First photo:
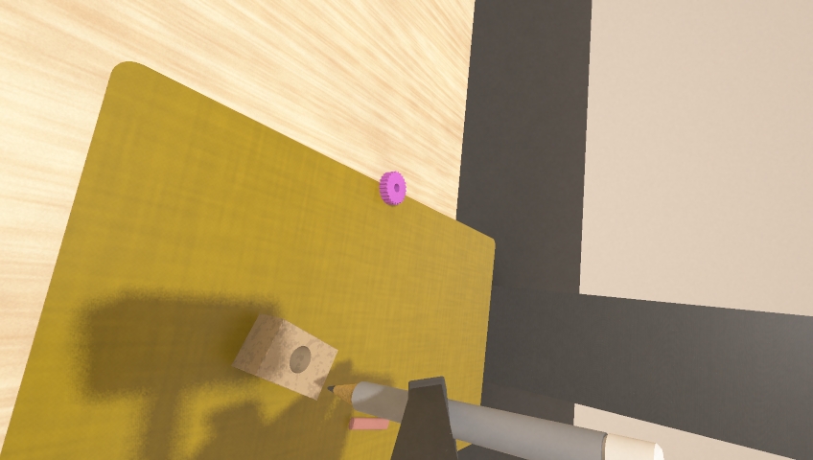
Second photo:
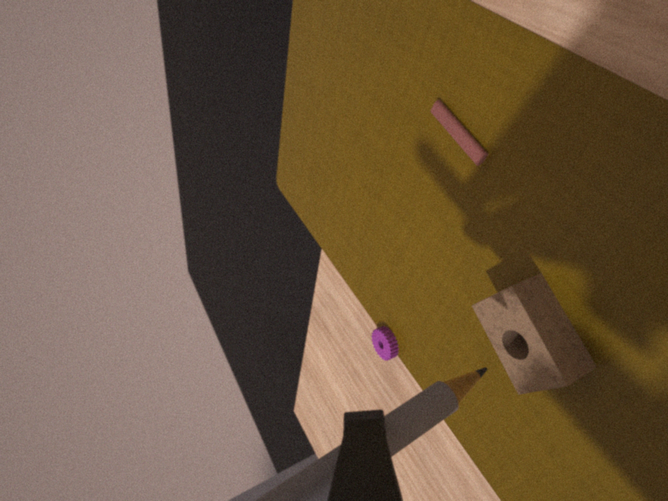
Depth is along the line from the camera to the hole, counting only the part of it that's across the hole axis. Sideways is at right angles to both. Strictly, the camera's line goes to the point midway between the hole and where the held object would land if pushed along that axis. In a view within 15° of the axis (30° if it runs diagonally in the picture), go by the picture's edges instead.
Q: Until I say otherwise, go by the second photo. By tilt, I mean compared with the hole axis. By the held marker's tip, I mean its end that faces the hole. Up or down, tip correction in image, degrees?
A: Down 4°
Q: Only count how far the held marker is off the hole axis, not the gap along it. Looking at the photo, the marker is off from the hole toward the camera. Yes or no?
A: Yes
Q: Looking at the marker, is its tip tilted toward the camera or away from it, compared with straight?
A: toward
